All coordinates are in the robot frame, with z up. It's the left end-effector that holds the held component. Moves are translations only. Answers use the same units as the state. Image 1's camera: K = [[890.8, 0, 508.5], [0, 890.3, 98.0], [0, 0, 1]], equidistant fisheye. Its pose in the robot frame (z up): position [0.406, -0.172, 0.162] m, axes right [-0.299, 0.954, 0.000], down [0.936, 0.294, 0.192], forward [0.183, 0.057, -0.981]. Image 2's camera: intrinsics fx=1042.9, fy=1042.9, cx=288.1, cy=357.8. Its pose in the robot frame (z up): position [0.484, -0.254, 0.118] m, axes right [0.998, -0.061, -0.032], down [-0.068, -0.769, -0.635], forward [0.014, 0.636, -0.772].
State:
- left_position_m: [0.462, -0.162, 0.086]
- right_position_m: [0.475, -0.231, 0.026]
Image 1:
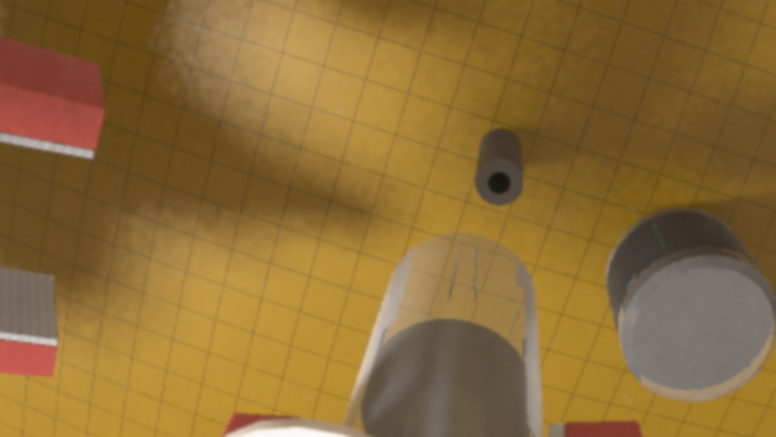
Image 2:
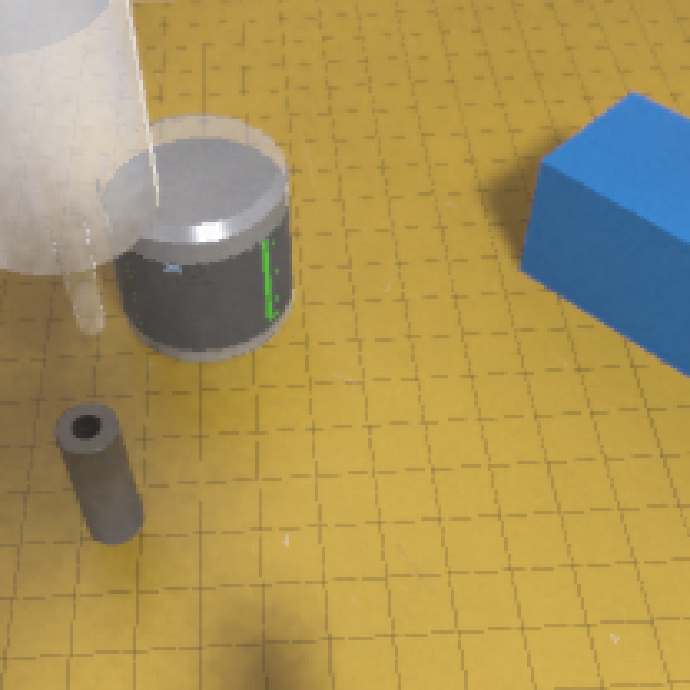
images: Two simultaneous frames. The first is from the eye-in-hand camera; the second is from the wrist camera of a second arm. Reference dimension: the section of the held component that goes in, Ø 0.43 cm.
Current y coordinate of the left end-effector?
-0.162
